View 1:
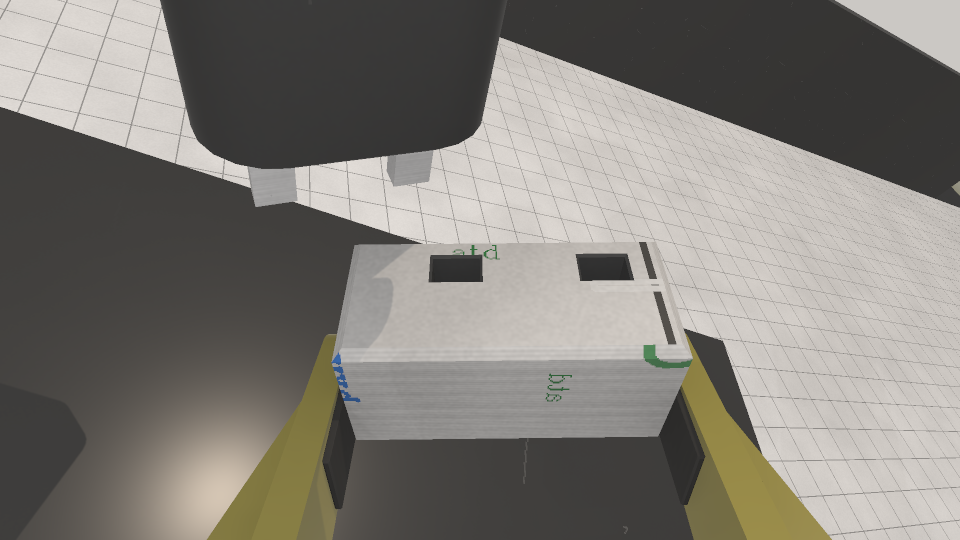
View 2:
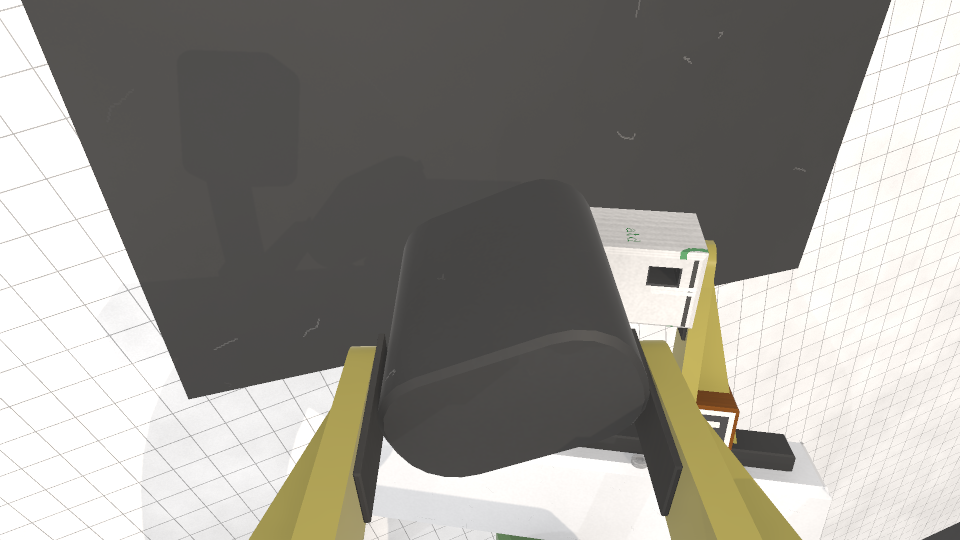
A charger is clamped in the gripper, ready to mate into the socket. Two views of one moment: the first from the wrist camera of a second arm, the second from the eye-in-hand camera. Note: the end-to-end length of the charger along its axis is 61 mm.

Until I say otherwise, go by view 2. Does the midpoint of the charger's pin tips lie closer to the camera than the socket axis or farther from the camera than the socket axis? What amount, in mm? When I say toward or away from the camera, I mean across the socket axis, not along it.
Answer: 15.8 mm closer
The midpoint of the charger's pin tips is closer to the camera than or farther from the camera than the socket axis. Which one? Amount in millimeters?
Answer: 15.8 mm closer
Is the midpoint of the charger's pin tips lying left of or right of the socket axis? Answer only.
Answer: Left
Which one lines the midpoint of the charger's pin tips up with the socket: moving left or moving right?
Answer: Right
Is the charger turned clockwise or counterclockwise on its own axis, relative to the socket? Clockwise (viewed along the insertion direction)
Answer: Counterclockwise
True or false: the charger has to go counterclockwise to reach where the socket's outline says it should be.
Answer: False.
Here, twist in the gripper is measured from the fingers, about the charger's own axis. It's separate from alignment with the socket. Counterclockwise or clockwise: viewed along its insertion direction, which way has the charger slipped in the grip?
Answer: It has slipped counterclockwise in the grip.
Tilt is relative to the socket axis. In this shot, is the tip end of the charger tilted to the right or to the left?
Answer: It's tilted to the left.
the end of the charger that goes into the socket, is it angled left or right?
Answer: left
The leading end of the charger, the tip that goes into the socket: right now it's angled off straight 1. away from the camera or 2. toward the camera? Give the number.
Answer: 2
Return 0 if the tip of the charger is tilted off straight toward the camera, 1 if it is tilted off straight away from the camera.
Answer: 0
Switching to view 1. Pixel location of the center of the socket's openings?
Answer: x=530, y=267
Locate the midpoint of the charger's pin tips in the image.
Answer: x=343, y=187
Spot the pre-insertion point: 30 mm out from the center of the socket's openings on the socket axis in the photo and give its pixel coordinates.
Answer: x=546, y=80
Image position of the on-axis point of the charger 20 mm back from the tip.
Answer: x=343, y=81
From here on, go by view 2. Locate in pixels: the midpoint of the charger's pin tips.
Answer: x=496, y=208
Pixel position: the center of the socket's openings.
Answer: x=617, y=273
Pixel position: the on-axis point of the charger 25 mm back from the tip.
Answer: x=501, y=271
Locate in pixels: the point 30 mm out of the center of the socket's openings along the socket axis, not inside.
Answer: x=622, y=352
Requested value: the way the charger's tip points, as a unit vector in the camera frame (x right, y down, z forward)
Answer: [-0.02, -0.58, 0.81]
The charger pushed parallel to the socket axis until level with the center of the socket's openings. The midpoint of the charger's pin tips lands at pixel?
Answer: x=497, y=204
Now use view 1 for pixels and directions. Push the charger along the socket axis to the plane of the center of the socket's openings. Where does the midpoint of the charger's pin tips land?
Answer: x=346, y=198
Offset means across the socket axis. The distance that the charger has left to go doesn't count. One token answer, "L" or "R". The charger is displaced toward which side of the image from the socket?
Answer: L
